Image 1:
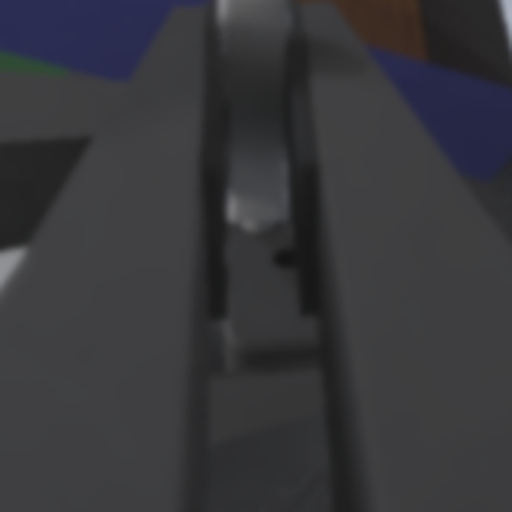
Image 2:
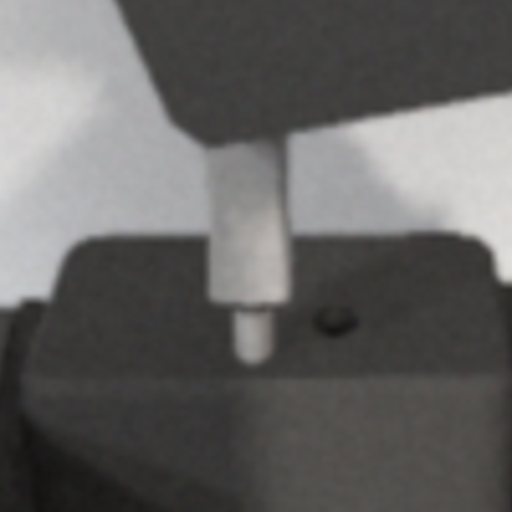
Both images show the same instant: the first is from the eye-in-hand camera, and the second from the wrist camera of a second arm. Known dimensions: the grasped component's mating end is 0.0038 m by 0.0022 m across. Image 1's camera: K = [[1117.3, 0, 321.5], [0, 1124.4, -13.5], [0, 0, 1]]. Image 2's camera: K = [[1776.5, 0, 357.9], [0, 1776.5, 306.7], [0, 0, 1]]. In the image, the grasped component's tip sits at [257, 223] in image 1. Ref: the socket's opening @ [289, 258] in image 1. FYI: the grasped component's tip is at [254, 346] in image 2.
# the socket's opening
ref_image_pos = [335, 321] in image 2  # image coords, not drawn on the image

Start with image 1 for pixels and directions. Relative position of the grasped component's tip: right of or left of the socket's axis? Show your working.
Tip at [257, 223], socket at [289, 258]
Gap along the axis ≈ 0.2 mm
Pushed straight in, it lands at [257, 224]
Its miss has a component of 32.0 px left
Scale that way ≈ 8.39 px/mm
Offset = 32.0 / 8.39 = 3.8 mm
Answer: Left
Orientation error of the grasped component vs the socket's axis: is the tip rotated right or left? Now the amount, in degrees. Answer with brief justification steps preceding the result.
Tip at [257, 223]
30 mm back along its center line: [255, 70]
If it were straight, that would be at [255, 70]
The difference has a component of 0.0 px right
At about 9.97 px/mm, that's 0.0 / 9.97 = 0.0 mm
Its back end leans asin(0.0 / 30) = 0° that way
Answer: 0 degrees
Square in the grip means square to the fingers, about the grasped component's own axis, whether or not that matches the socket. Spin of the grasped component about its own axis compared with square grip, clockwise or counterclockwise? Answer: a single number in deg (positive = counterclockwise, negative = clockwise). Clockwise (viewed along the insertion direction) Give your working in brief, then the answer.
Across its tip, its midline runs from [242, 224] to [273, 223]
Square in the fingers, that would run from [242, 224] to [273, 223]
So it's rolled about 0°
Answer: 0
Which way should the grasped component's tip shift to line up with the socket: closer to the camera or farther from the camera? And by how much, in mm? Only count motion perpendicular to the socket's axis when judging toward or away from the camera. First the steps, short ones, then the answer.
Image 1: tip at [257, 223], socket at [289, 258]
Image 2: tip at [254, 346], socket at [335, 321]
Let g be the gap along the axis, d the offset away from image 1's camera, and s the offset to the right in image 1
s ≈ -3.8 mm
In image 1 it looks 4.0 mm out along the axis: 0.47 g + 0.88 d + 0.03 s = 4.0
In image 2 it looks -1.4 mm out along the axis: 0.89 g + 0.03 d + 0.45 s = -1.4
Solving: g = 0.2 mm, d = 4.6 mm
Answer: 4.6 mm closer
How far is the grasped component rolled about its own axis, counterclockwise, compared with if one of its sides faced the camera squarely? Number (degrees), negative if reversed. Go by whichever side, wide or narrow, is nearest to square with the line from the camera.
1
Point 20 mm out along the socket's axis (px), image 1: [292, 164]
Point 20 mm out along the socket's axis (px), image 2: [331, 1]
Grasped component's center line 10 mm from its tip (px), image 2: [249, 189]
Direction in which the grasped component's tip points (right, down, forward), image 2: [0.01, 0.90, 0.44]
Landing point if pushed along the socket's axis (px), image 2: [255, 348]
